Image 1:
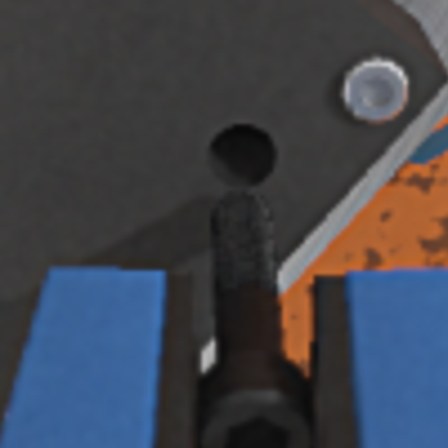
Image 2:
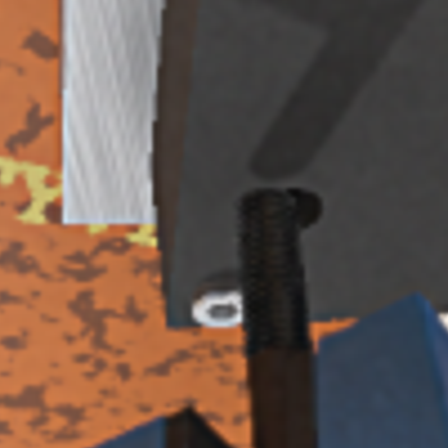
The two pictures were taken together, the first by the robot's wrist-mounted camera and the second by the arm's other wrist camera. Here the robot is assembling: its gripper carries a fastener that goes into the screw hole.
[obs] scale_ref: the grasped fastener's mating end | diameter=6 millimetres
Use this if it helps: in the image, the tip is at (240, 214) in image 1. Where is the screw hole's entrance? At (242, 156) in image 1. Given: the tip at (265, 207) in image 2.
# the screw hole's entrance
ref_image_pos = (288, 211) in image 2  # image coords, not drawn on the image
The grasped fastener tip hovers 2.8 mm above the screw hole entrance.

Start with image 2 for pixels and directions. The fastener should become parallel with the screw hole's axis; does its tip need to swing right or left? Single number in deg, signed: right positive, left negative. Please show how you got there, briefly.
Tip at (265, 207)
20 mm back along its center line: (282, 382)
If it were straight, that would be at (297, 389)
The difference has a component of 13.5 px left
At about 11.95 px/mm, that's 13.5 / 11.95 = 1.1 mm
Its back end leans asin(1.1 / 20) = 3° that way, so its tip points right
=> -3
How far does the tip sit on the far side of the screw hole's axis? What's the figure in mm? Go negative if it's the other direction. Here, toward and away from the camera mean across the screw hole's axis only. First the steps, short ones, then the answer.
Image 2: tip at (265, 207), screw hole at (288, 211)
Image 1: tip at (240, 214), screw hole at (242, 156)
Let g be the gap along the axis, d the offset away from image 2's camera, and s the offset to the right in image 2
s ≈ -2.1 mm
In image 2 it looks -0.8 mm out along the axis: 0.78 g + 0.62 d + 0.01 s = -0.8
In image 1 it looks 5.8 mm out along the axis: 0.35 g - 0.83 d - 0.43 s = 5.8
Solving: g = 2.8 mm, d = -4.7 mm
=> -4.7
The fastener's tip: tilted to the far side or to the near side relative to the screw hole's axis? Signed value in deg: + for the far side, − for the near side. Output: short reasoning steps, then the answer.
If it were straight, the fastener would be seen about 51° from end-on
It's seen about 47° from end-on
Its back end leans 51 - 47 = 4° to the near side, so its tip points to the far side
=> 4
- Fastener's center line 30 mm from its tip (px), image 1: (252, 389)
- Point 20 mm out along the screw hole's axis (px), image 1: (245, 237)
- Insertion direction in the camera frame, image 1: [-0.02, -0.23, 0.97]
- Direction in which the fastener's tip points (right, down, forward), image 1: [-0.04, -0.31, 0.95]
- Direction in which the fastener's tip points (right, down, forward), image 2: [-0.08, -0.66, 0.74]
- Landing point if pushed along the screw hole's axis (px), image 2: (261, 185)
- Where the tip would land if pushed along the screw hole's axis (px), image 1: (240, 203)
